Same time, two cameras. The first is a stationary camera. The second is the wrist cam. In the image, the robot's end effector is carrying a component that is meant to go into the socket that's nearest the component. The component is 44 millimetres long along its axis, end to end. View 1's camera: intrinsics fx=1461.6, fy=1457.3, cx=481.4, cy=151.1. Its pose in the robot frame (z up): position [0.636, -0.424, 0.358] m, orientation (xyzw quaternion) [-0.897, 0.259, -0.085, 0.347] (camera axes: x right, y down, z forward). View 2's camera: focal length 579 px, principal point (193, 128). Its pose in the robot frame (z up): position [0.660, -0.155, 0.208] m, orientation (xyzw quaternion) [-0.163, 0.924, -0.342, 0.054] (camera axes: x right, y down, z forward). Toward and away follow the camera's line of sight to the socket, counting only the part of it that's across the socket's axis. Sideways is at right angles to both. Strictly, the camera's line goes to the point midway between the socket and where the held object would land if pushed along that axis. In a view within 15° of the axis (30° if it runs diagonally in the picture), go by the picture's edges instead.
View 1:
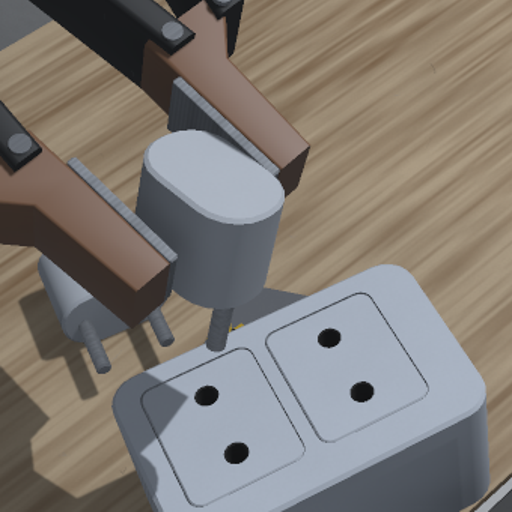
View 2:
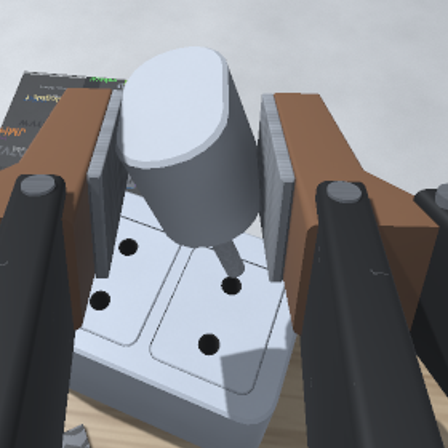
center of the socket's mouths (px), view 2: (220, 313)
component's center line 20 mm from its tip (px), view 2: (209, 180)
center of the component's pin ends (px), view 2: (234, 234)
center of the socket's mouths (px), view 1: (221, 424)
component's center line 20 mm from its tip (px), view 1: (198, 256)
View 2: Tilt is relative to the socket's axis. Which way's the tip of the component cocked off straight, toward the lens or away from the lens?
Toward
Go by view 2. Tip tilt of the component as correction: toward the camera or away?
As correction, the tip should be tilted 3° away from the camera.
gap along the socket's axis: 45 mm
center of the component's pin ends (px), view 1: (186, 322)
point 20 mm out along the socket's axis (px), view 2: (224, 283)
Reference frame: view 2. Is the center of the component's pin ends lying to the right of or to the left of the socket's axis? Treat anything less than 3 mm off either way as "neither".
neither
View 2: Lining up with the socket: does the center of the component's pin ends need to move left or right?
left
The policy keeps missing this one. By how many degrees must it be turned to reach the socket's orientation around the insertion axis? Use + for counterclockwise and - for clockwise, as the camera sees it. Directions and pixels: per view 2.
-21°
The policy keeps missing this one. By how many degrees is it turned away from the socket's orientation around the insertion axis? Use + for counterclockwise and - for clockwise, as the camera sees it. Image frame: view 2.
21°
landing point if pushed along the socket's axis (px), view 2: (224, 313)
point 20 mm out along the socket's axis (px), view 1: (207, 379)
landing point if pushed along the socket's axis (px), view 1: (218, 427)
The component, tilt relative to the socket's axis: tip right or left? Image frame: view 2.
right
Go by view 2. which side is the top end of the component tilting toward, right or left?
left
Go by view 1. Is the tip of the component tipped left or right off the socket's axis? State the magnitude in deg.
19° left
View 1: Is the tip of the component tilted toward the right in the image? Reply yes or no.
no
